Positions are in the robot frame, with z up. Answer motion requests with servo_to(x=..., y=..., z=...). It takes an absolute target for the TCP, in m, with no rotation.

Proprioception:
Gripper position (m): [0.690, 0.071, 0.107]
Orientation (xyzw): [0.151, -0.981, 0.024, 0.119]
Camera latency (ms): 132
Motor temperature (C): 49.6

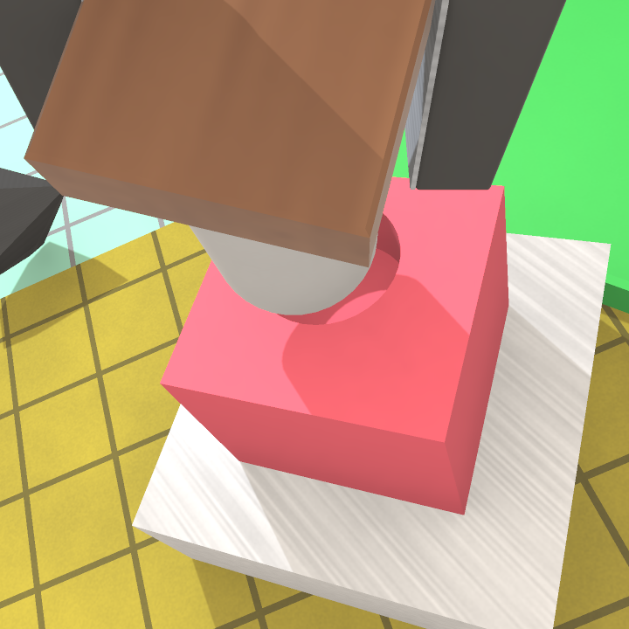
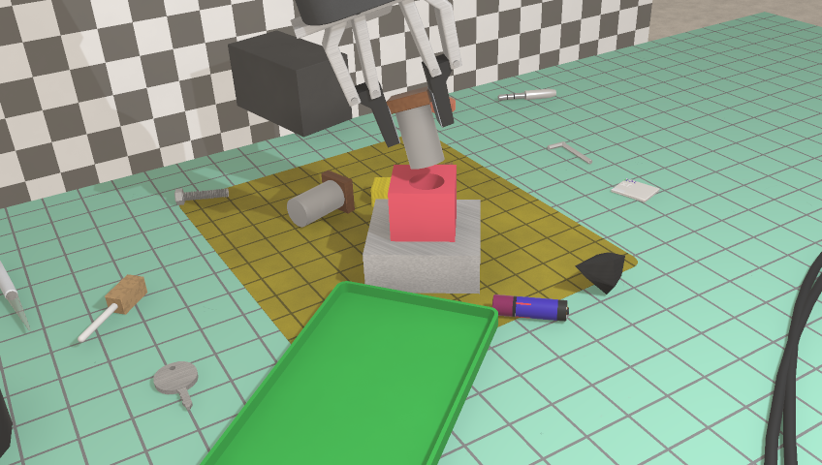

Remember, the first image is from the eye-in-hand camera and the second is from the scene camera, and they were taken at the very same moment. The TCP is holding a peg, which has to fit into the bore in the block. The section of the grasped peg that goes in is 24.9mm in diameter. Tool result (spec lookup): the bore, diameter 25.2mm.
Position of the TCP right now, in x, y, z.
[0.690, 0.071, 0.107]
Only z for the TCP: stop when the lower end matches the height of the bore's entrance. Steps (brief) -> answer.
Now at [0.690, 0.071, 0.107]
Move by [0.000, 0.000, -0.012]
x: 0.690 + 0.000 = 0.690
y: 0.071 + 0.000 = 0.071
z: 0.107 - 0.012 = 0.095
Answer: servo_to(x=0.690, y=0.071, z=0.095)
